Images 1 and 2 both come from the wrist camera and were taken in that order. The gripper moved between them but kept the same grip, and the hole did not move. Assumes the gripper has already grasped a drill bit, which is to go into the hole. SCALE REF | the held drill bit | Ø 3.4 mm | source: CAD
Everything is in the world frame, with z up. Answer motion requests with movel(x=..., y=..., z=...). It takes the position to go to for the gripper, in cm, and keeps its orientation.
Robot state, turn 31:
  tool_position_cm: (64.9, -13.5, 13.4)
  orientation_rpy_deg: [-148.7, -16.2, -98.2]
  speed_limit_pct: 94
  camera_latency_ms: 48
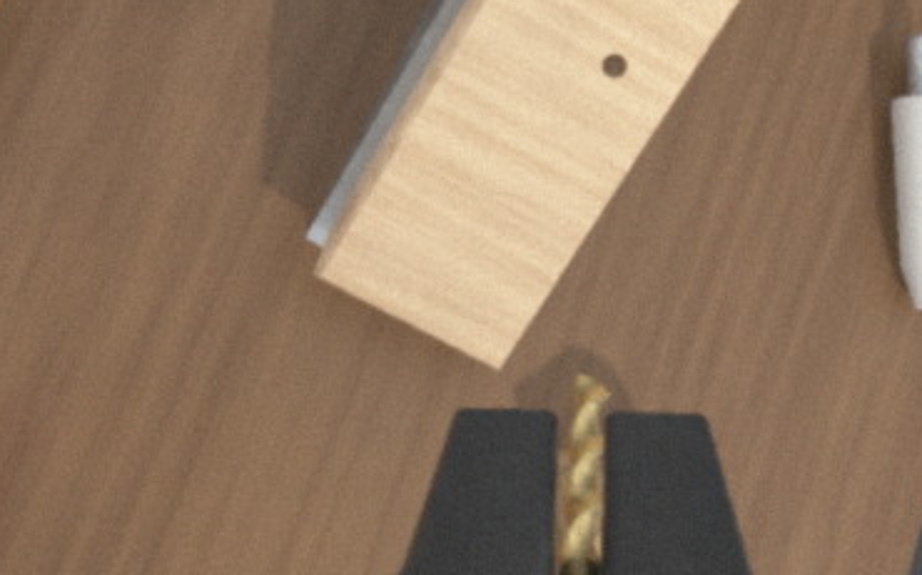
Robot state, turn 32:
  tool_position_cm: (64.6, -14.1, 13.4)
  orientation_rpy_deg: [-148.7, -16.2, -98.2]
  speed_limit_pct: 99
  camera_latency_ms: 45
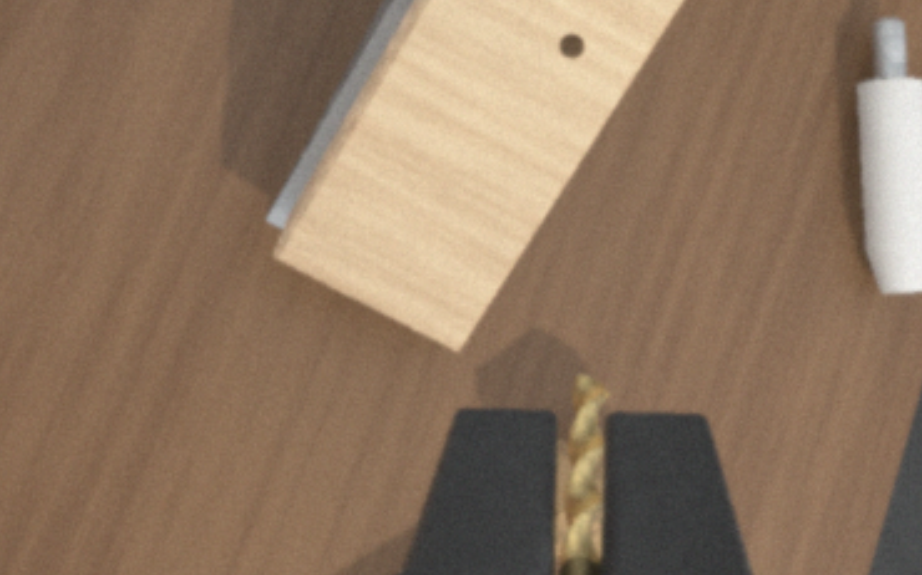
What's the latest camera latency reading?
45 ms
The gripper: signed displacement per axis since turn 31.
(-0.3, -0.6, 0.0)
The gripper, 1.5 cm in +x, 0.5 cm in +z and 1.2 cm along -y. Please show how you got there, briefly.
Now at (64.6, -14.1, 13.4)
Move by (1.5, -1.2, 0.5)
x: 64.6 + 1.5 = 66.1
y: -14.1 - 1.2 = -15.3
z: 13.4 + 0.5 = 13.9
Final answer: movel(x=66.1, y=-15.3, z=13.9)
